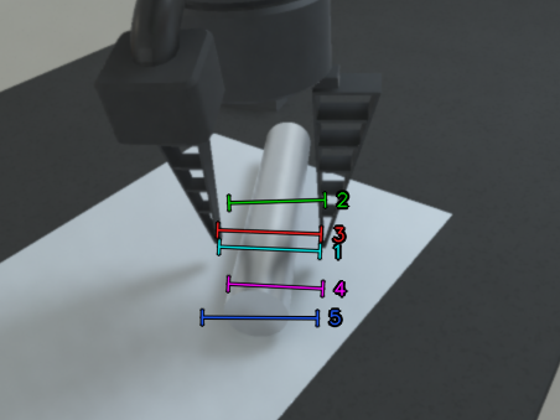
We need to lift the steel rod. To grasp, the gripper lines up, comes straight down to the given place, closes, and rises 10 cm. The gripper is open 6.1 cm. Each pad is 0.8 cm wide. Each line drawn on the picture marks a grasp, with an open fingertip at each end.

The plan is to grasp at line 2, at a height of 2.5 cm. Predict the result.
It slips out of the fingers as they lift.
